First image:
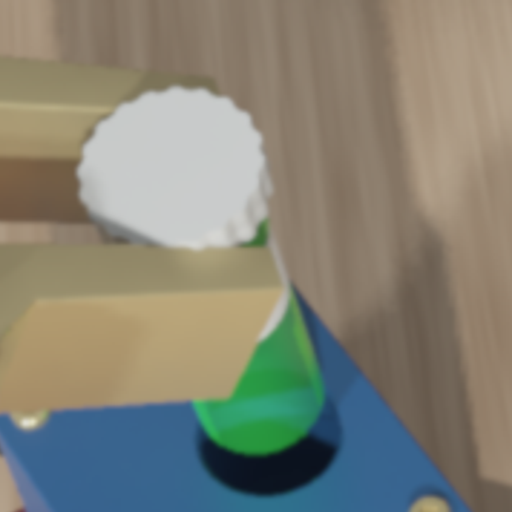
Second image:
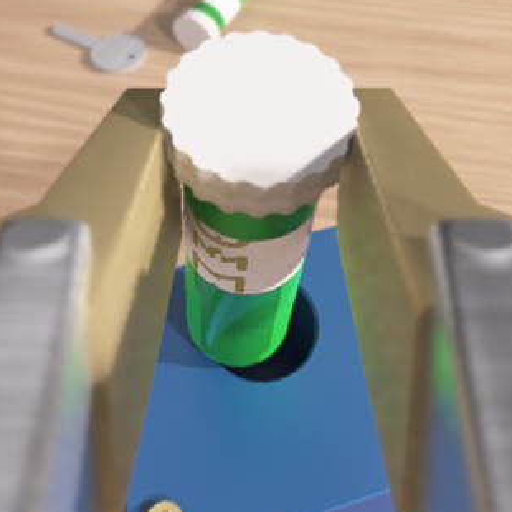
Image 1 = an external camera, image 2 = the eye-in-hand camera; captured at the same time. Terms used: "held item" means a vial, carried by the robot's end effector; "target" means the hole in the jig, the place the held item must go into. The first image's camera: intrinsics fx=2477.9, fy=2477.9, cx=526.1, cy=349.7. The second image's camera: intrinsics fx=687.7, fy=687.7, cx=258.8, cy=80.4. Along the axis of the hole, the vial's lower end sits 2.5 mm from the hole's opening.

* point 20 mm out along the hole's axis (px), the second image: x=259, y=266
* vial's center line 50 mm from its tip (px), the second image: x=254, y=158
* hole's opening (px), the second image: x=260, y=324
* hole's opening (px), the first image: x=270, y=432
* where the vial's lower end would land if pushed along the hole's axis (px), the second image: x=237, y=323
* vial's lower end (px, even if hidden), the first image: x=261, y=398
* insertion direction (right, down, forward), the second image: [0.01, 0.71, 0.70]
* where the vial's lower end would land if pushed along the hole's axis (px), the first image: x=264, y=408
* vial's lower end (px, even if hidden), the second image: x=237, y=316
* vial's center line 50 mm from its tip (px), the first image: x=189, y=215
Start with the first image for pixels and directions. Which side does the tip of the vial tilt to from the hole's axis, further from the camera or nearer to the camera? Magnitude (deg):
further, 5°
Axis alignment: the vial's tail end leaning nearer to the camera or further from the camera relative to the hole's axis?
nearer
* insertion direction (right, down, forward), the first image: [0.04, 0.56, 0.83]
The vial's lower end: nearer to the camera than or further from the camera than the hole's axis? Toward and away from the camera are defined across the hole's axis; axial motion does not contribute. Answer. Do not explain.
further
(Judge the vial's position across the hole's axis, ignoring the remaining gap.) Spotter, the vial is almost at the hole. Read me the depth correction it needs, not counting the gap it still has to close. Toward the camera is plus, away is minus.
+4.2 mm
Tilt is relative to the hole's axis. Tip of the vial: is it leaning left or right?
Right.
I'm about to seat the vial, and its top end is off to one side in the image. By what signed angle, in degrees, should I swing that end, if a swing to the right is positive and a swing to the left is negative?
4°
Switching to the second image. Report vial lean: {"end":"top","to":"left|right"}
{"end":"top","to":"right"}
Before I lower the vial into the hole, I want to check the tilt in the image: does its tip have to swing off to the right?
Yes
